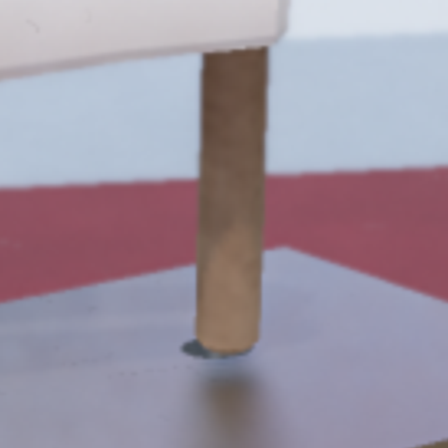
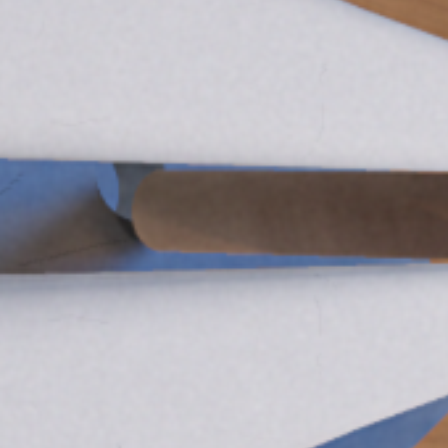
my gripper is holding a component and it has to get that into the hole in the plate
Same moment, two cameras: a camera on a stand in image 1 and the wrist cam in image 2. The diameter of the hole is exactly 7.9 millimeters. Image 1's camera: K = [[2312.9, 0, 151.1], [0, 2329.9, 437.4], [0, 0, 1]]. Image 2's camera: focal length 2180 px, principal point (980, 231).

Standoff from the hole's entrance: 1.4 mm
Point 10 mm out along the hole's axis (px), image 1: (215, 257)
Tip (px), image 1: (227, 343)
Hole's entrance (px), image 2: (131, 174)
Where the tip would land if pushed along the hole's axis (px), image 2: (141, 213)
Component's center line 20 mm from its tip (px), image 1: (232, 166)
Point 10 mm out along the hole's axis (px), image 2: (221, 155)

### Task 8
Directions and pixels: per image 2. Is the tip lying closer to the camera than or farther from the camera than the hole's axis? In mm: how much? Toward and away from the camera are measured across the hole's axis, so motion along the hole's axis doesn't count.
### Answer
0.1 mm farther
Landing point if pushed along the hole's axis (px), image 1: (227, 356)

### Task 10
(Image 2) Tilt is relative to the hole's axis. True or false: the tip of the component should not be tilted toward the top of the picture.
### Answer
True

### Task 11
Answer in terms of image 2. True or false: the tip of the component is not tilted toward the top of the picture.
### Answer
False
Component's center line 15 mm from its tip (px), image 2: (295, 213)
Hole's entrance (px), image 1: (216, 347)
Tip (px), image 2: (154, 210)
